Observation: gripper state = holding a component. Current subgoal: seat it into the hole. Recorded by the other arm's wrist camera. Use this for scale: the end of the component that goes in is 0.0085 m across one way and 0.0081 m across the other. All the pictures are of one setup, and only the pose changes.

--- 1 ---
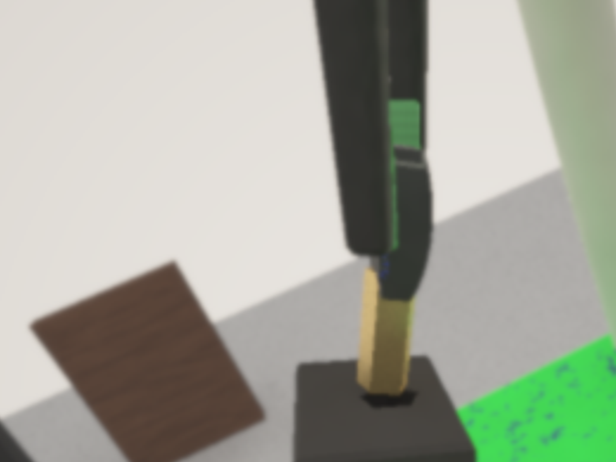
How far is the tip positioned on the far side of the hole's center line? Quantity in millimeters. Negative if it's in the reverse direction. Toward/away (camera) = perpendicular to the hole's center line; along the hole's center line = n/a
+4
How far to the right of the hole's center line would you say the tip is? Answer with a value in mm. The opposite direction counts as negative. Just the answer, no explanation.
-1
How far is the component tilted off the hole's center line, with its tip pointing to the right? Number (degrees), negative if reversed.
-8
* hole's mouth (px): (390, 397)

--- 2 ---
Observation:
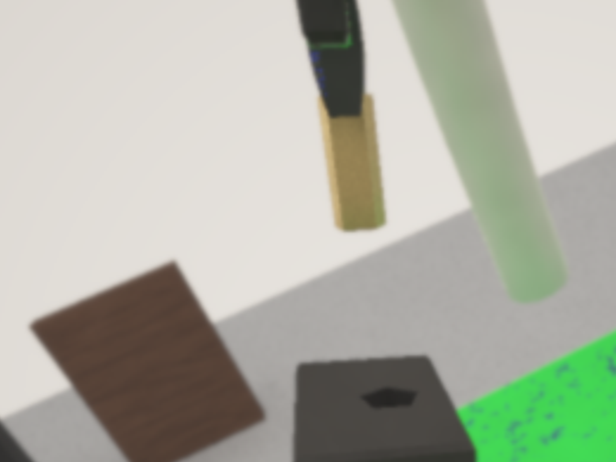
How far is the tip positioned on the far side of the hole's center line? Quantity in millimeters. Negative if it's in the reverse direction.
+11
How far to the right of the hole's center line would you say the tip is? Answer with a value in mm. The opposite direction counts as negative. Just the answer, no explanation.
-3
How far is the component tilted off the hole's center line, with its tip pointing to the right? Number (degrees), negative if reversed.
+3
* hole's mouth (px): (390, 397)

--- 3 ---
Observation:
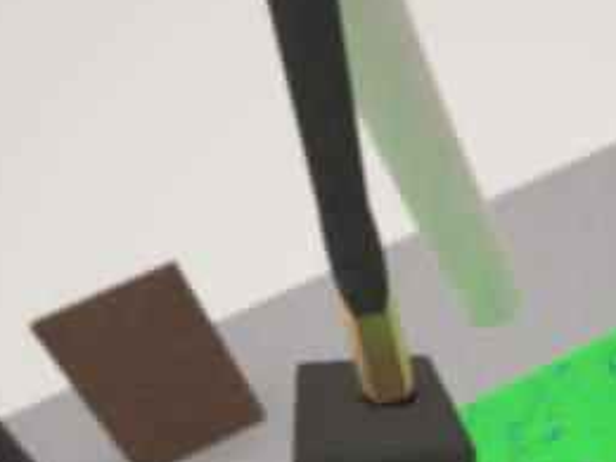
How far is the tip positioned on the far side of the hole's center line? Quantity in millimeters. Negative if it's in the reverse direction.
0
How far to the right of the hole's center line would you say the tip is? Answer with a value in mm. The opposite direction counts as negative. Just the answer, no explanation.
0
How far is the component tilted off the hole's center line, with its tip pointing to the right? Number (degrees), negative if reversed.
+10
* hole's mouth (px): (390, 397)

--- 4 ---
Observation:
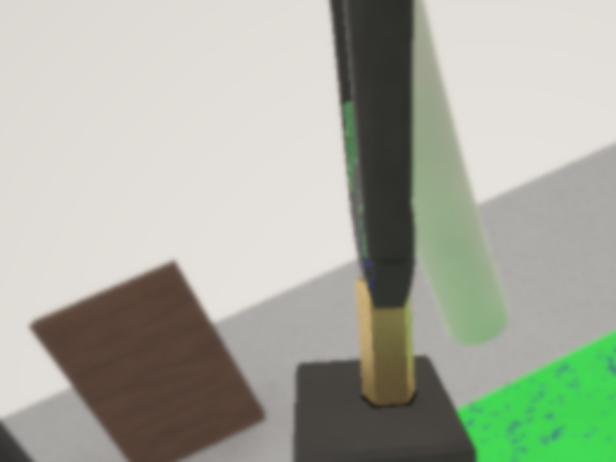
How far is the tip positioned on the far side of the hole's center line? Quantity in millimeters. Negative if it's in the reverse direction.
0
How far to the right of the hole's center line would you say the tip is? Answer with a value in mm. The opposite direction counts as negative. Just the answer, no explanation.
0
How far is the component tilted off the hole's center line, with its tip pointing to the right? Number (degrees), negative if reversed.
0
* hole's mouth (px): (390, 397)

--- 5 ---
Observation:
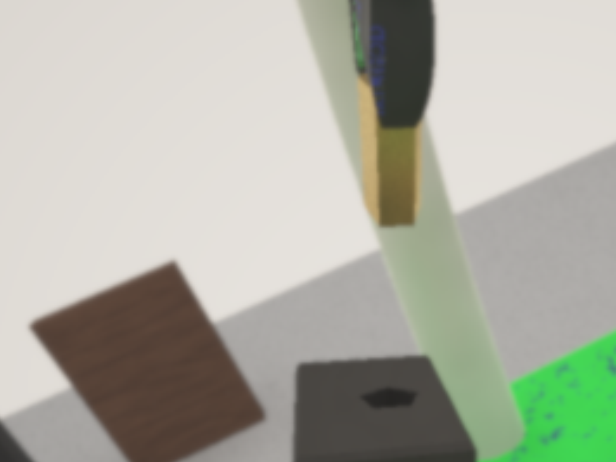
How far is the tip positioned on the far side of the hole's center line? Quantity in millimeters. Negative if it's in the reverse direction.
+3
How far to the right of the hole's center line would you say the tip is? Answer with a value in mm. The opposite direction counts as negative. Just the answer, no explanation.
+2
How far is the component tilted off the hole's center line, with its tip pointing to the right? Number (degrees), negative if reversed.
-1
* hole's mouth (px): (390, 397)

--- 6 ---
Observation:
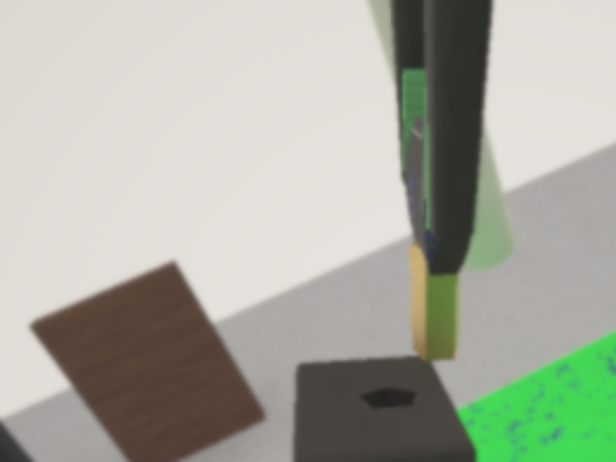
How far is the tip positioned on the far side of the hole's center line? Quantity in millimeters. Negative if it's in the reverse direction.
+11
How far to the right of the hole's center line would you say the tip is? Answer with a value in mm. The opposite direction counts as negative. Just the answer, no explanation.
+8
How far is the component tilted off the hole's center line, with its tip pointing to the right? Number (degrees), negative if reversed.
-1
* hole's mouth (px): (390, 397)

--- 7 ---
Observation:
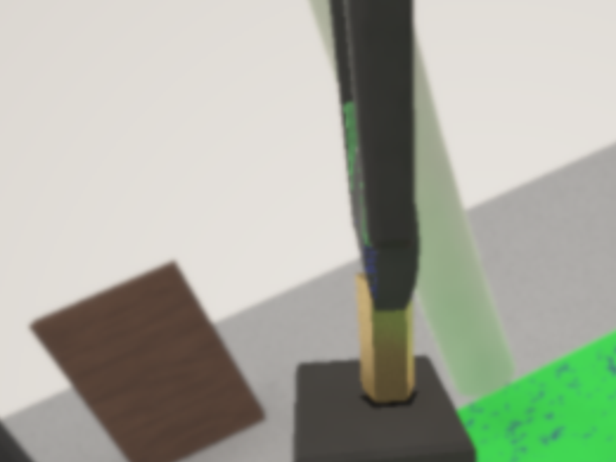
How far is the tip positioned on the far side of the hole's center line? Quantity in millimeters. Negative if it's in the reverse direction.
0
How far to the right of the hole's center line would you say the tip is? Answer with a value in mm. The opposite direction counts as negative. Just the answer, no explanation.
0
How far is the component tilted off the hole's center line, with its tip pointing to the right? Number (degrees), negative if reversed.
-1
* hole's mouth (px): (390, 397)

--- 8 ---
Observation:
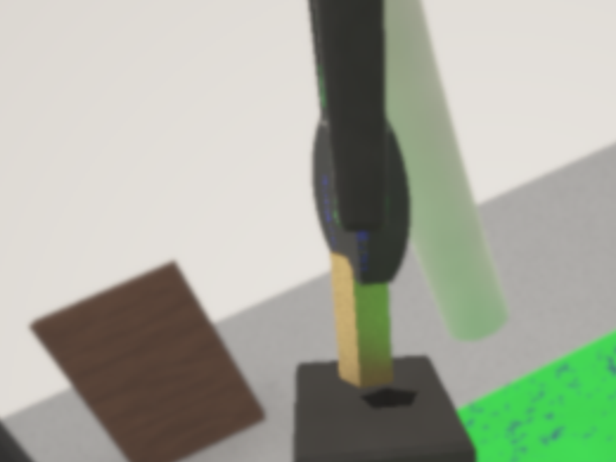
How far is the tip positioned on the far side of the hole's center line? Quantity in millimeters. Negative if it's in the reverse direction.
-4
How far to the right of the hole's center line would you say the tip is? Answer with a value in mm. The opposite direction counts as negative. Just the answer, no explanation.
-3
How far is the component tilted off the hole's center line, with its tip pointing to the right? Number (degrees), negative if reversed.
0
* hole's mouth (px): (390, 397)
